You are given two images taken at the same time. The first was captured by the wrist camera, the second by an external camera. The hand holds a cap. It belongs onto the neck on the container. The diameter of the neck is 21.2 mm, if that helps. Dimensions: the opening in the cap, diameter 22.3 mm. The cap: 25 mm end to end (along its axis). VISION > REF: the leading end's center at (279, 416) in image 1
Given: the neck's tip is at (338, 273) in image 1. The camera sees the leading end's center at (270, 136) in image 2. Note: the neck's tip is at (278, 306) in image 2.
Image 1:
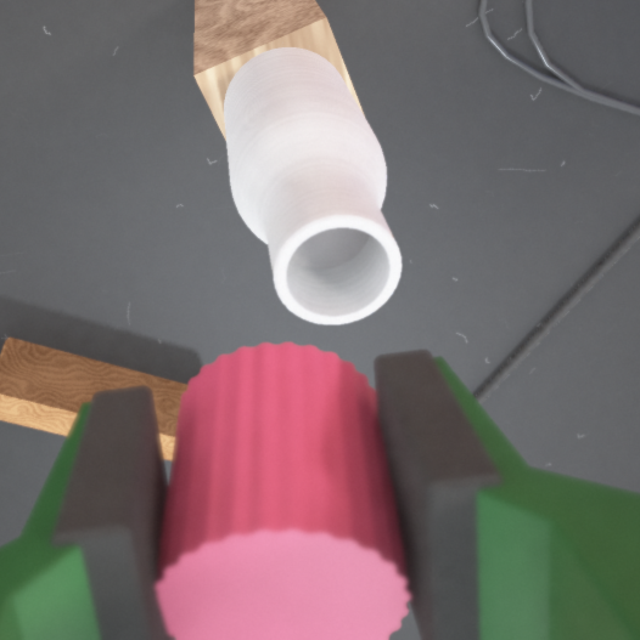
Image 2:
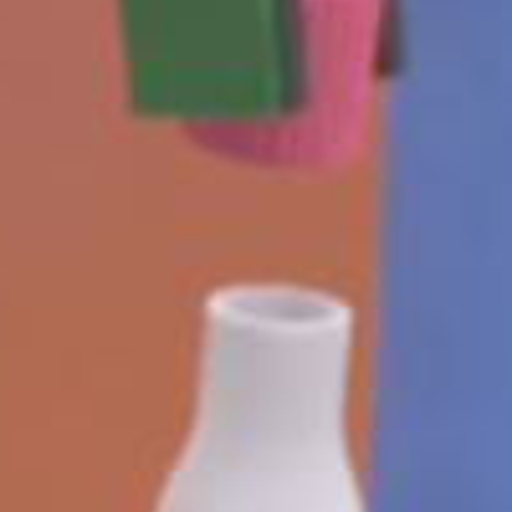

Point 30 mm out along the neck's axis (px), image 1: (377, 399)
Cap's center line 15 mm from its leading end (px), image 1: (280, 519)
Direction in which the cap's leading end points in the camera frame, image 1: [0.00, -0.54, 0.84]
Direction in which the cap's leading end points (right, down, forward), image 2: [-0.11, 0.93, 0.35]
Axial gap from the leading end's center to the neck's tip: 28.4 mm
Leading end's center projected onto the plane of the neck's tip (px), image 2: (254, 328)
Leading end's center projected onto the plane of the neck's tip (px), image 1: (262, 294)
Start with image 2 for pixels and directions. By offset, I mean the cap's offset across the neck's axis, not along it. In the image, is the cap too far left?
Yes
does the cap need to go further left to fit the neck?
no
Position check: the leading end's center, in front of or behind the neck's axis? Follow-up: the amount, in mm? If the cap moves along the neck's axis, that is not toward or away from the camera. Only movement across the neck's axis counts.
12.5 mm in front
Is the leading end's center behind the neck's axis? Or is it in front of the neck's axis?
In front
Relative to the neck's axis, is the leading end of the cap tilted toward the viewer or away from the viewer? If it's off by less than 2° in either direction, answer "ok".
Away
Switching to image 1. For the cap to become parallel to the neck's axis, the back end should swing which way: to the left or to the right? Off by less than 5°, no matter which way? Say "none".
Right
